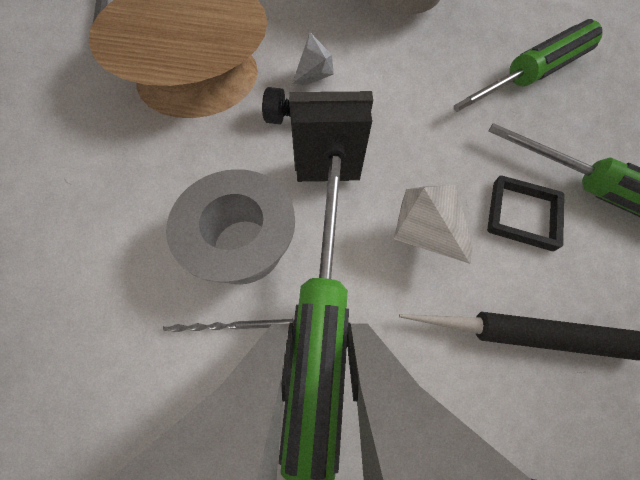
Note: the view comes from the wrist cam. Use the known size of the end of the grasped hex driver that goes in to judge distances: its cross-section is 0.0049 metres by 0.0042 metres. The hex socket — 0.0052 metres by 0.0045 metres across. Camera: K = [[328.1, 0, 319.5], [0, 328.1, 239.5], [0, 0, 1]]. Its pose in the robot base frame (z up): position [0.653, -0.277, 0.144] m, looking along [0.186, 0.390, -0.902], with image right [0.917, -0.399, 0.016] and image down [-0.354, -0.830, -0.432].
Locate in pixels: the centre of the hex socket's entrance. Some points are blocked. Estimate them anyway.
[334, 157]

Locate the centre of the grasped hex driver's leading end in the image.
[335, 158]

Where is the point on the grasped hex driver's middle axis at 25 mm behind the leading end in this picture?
[330, 211]

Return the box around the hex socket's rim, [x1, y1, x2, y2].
[328, 153, 339, 160]

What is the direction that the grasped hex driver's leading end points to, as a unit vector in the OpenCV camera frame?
[0.09, -0.96, 0.28]

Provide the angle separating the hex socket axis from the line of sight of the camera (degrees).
50

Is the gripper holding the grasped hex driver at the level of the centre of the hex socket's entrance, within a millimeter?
yes

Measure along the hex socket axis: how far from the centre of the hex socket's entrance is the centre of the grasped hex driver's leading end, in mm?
0.6 mm

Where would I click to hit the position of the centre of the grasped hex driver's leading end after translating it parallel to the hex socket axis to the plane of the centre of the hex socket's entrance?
[335, 157]

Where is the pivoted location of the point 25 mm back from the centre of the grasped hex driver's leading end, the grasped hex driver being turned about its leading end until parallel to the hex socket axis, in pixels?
[339, 207]

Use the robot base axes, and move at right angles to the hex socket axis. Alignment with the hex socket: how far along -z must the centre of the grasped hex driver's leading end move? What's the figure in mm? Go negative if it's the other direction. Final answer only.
0.0

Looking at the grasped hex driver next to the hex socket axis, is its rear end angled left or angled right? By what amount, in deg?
8 degrees left

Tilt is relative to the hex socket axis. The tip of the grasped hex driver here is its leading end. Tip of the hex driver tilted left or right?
Right

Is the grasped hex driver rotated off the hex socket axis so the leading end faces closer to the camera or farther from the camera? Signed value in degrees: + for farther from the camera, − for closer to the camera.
-9

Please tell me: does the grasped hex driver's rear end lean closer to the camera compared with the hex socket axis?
no

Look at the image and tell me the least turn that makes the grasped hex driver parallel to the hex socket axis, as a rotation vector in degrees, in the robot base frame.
[-9, 3, 7]

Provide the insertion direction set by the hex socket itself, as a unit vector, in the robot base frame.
[0.36, 0.93, 0.00]

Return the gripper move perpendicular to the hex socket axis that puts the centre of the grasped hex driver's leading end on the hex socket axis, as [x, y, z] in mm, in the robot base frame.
[-0.5, 0.2, 0.0]

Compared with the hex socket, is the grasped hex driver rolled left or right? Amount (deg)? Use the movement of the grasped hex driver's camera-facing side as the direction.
Unclear from this view: somewhere between 22 degrees left and 11 degrees right. I'd look again from closer, or from another side.

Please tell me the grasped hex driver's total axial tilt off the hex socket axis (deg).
12
